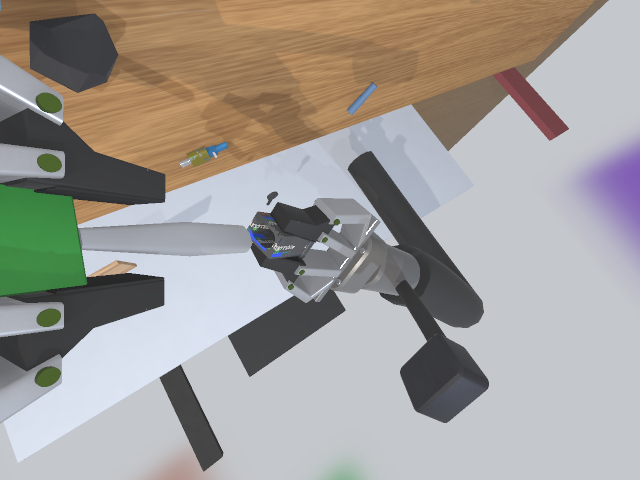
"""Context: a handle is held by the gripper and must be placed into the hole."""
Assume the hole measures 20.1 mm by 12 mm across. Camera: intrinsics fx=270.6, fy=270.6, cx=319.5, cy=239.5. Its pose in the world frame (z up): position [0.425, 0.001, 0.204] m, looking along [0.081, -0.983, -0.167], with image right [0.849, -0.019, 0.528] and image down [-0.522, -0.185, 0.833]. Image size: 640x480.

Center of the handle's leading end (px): [247, 239]
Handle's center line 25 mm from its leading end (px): [212, 239]
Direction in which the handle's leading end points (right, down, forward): [0.45, 0.00, 0.89]
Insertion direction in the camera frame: [0.45, 0.00, 0.89]
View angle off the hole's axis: 39°
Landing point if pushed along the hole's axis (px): [269, 239]
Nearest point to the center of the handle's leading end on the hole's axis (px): [240, 234]
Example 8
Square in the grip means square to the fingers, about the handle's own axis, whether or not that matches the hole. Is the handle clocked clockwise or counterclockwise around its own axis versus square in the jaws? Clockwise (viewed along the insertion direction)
Counterclockwise
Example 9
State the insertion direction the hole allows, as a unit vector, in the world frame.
[0.46, -0.88, 0.09]
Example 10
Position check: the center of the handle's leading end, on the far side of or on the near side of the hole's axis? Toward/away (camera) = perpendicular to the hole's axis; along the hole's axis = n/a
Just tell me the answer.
Near side
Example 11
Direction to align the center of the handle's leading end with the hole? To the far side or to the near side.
Far side
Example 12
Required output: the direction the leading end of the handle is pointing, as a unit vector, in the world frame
[0.46, -0.88, 0.09]
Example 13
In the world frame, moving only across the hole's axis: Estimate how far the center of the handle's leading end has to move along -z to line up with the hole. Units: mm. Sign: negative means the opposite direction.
5.1
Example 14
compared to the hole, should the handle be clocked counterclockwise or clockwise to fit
counterclockwise
